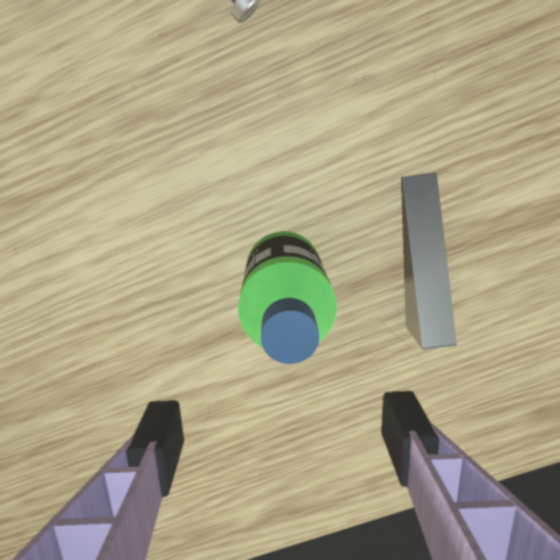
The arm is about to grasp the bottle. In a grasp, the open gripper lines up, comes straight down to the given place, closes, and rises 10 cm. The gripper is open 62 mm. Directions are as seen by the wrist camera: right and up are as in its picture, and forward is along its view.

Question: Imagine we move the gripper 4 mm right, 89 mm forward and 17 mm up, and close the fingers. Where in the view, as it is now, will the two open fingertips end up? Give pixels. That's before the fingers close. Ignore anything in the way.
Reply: [229, 331] and [346, 326]

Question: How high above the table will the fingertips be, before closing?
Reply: 93 mm

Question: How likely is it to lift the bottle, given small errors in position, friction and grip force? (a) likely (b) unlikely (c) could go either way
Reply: a
